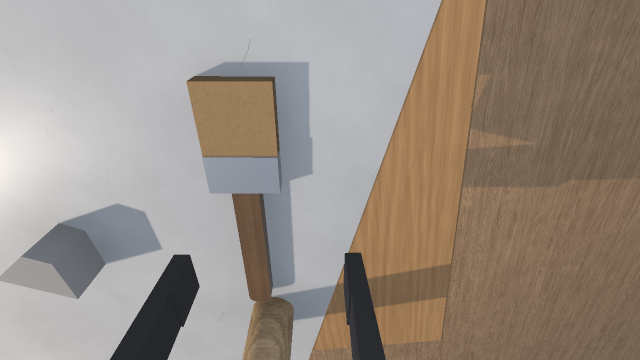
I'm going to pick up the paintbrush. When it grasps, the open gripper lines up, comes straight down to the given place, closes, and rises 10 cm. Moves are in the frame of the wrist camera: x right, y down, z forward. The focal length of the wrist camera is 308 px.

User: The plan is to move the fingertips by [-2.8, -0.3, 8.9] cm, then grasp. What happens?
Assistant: It's held firmly, and lifts cleanly.

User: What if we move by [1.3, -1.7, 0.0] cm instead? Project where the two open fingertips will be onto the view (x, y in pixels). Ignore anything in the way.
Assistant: [225, 231] and [374, 229]

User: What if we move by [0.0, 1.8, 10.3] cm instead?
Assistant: [249, 255] and [333, 254]

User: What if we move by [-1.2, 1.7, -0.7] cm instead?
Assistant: [157, 317] and [314, 315]

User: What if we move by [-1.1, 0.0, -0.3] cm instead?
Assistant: [164, 273] and [317, 271]

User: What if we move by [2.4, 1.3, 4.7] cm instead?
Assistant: [269, 269] and [379, 267]

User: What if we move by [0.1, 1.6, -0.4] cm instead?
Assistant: [192, 311] and [346, 309]

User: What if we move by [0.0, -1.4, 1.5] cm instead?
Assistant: [208, 232] and [341, 231]

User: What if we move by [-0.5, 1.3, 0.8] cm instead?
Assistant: [190, 293] and [330, 292]
